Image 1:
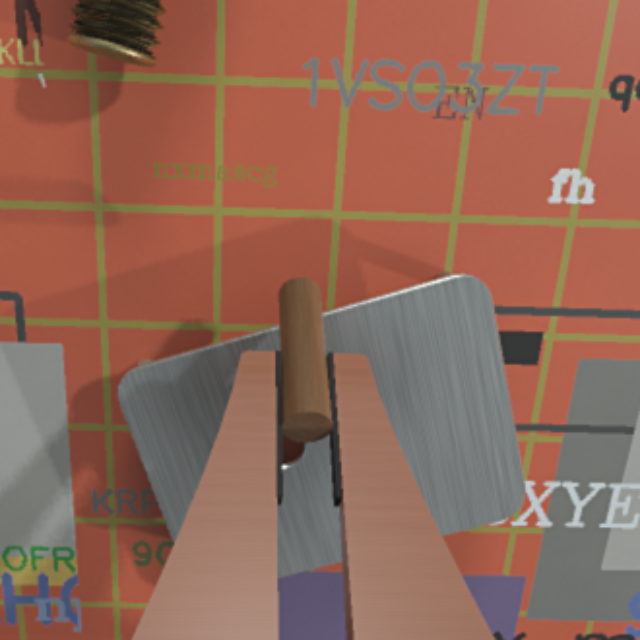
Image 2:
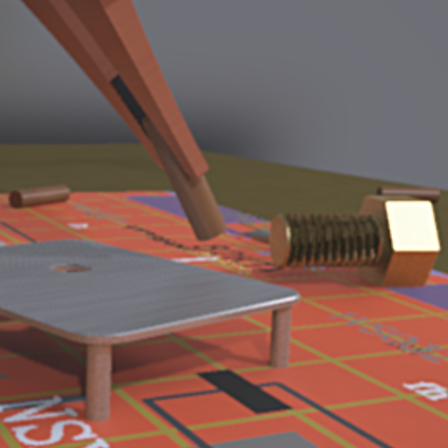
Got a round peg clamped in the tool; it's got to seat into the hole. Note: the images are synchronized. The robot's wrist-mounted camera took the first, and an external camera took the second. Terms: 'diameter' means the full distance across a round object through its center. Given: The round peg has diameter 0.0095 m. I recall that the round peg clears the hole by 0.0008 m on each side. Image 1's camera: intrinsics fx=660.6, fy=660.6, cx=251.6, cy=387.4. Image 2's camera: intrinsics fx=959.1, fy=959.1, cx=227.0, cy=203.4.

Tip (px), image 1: (299, 293)
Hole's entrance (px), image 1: (284, 447)
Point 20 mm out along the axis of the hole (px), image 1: (289, 483)
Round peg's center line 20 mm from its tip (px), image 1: (303, 356)
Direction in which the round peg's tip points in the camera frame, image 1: [0.01, -0.75, 0.66]
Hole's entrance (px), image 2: (70, 267)
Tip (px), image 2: (211, 232)
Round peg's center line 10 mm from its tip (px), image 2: (198, 203)
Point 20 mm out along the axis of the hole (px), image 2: (72, 194)
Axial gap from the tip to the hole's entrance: 8.4 mm
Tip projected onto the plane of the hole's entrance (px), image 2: (210, 260)
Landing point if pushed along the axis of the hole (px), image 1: (296, 286)
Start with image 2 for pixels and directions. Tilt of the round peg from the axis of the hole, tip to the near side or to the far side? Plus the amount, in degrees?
12.4 degrees to the far side
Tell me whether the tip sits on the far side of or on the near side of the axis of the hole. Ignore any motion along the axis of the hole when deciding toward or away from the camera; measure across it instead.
Far side
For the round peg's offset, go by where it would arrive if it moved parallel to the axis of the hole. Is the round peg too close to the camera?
No.
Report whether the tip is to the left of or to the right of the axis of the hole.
Right
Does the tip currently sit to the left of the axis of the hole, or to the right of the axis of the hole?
Right
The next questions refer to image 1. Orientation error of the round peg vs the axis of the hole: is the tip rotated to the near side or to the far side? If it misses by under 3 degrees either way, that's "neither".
Near side
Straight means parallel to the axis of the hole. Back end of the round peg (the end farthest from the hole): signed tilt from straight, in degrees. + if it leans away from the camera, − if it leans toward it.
28.3°
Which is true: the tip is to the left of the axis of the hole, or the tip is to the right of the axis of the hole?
Right
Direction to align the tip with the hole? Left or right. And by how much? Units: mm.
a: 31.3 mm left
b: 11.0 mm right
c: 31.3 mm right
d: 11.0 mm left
d
